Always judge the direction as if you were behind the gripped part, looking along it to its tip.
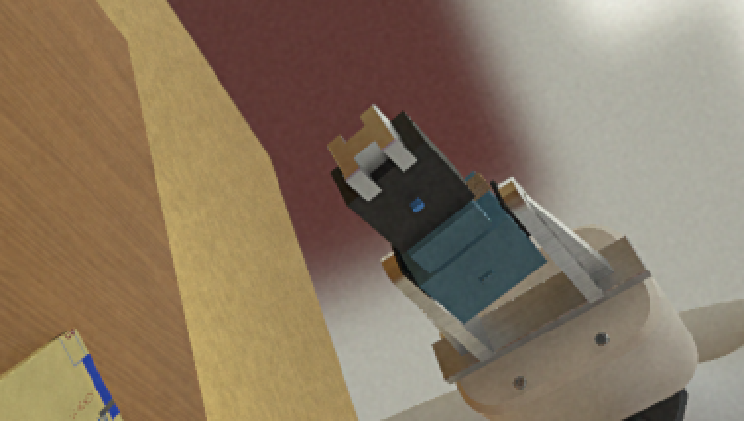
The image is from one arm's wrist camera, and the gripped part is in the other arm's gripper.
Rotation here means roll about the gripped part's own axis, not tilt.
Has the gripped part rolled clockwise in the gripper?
Yes
